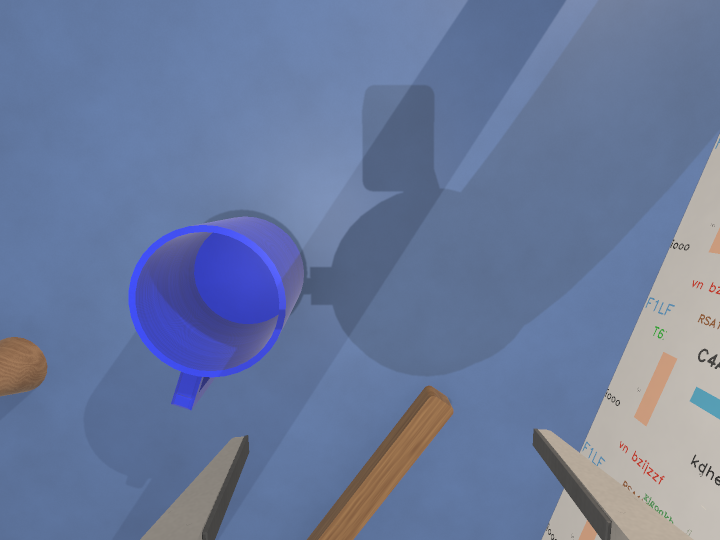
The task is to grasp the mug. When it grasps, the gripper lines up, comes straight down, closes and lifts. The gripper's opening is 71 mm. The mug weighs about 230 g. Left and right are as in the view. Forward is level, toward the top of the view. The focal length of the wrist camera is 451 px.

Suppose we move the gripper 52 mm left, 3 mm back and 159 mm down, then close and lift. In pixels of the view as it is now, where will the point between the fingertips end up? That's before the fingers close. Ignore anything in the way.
(280, 303)

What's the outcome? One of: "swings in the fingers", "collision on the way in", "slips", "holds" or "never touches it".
holds

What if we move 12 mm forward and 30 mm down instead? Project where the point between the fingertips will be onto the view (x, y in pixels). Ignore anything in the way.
(383, 351)

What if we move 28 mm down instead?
(385, 391)

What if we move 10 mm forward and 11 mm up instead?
(396, 423)

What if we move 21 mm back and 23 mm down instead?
(384, 463)

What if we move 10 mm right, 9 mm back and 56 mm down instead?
(405, 381)

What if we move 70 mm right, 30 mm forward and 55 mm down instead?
(570, 281)
